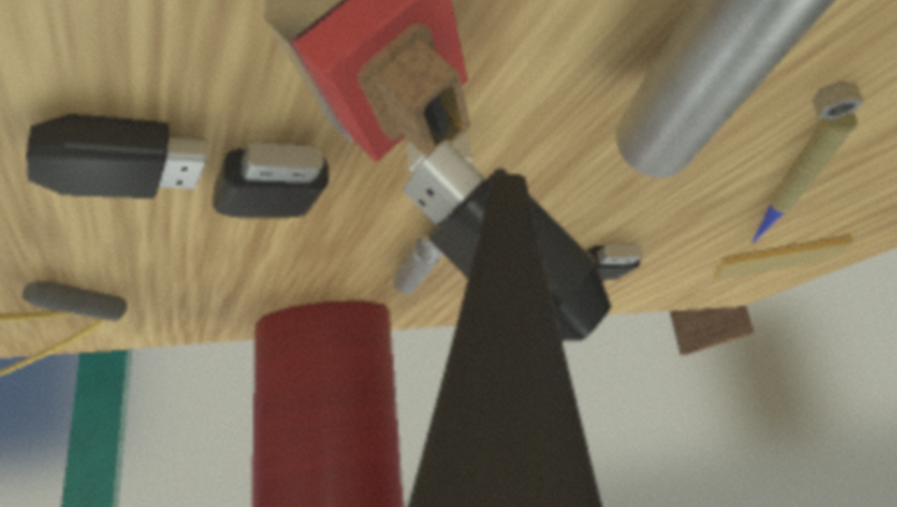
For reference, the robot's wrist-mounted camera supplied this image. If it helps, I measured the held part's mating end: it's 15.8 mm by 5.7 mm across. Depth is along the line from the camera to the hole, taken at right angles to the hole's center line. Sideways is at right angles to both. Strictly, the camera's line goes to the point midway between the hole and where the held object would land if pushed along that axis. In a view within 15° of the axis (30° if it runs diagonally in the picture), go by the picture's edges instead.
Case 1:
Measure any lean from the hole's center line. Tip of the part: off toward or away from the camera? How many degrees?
Toward, 19°
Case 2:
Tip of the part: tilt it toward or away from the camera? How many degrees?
Away, 19°
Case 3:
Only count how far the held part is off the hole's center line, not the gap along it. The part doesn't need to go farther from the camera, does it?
Yes, it does.
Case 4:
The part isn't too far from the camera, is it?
No, it isn't.
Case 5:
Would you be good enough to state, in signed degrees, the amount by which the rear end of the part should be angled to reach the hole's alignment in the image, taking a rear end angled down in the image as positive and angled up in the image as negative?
-2°
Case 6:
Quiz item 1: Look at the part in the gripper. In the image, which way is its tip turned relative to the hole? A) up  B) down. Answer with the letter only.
A
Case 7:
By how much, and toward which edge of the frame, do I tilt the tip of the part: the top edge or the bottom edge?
2° toward the bottom edge
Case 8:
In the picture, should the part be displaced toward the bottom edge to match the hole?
No
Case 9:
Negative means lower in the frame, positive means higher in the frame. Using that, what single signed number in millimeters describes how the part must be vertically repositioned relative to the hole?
+7.0 mm
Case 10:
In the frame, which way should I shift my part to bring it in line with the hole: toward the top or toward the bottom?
top
